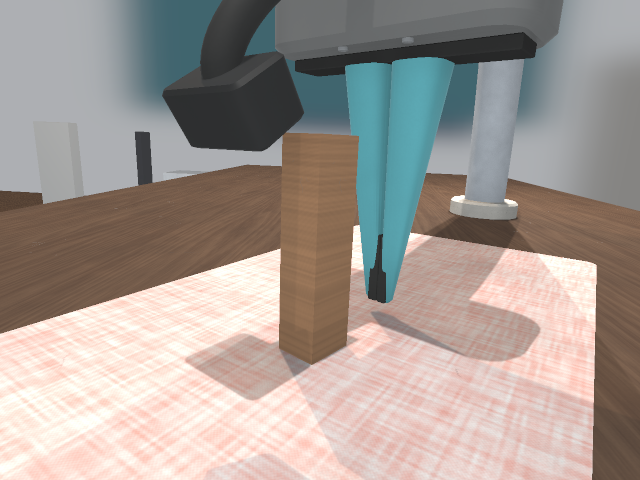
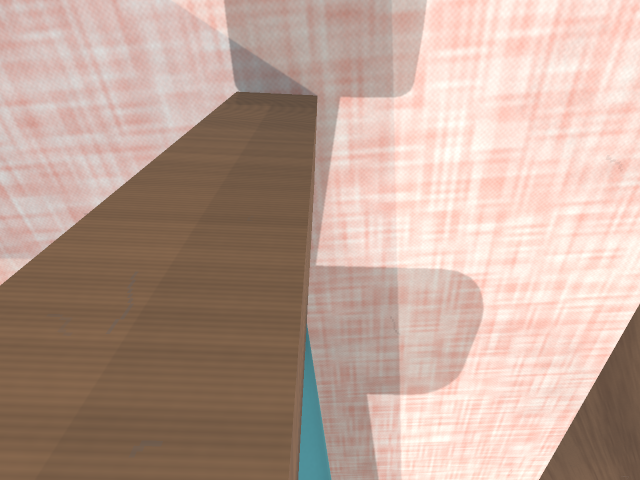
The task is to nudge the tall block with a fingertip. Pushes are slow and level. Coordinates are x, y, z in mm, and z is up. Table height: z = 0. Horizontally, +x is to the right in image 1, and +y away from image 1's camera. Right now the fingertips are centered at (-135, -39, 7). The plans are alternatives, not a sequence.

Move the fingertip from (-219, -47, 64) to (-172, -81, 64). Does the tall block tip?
Yes.

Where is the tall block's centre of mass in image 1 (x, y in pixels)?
(317, 247)

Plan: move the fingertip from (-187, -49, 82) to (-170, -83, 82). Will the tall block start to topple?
Yes

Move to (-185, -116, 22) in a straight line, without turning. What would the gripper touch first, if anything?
The tall block
